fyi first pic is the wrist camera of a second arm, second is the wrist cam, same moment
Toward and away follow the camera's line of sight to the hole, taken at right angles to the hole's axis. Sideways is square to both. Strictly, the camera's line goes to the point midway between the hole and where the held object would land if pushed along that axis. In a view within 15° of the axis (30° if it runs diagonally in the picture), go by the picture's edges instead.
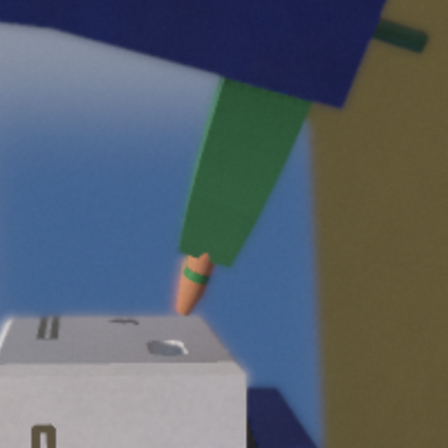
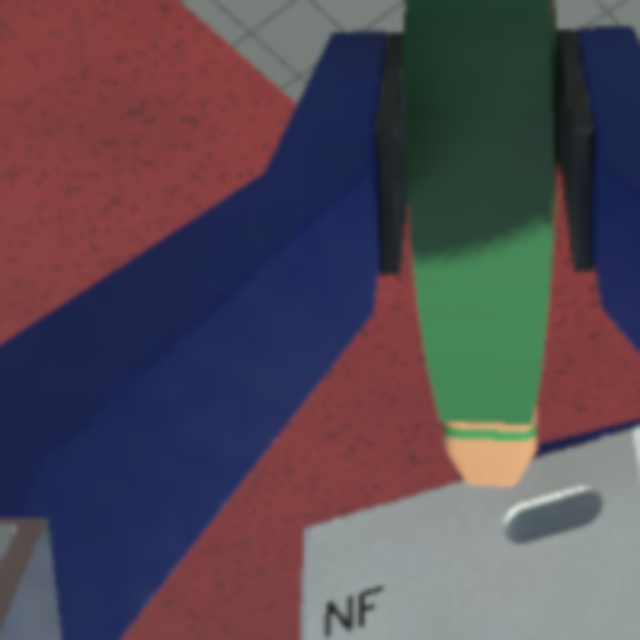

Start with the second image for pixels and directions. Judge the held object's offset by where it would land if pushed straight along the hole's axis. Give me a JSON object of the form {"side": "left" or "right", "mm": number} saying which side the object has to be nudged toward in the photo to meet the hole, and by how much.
{"side": "right", "mm": 2.8}
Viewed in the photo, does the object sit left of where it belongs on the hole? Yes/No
Yes
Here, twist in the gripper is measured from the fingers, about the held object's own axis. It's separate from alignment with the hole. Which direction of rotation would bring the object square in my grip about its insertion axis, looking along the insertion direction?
Counterclockwise
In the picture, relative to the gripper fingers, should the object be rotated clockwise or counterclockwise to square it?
It should be rotated counterclockwise.
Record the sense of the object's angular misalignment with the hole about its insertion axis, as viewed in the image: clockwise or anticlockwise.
clockwise
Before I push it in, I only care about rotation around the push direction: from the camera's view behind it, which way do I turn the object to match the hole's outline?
Counterclockwise
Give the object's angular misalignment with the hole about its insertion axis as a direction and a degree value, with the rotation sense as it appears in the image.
clockwise 6 deg
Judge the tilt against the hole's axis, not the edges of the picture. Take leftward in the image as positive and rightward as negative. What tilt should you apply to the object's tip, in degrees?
-25°
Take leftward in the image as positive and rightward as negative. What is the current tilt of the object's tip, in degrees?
25°
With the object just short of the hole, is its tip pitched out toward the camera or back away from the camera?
Out toward the camera
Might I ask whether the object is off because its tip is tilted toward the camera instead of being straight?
Yes
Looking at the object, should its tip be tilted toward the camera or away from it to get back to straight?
away
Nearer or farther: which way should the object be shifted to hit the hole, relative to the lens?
Nearer
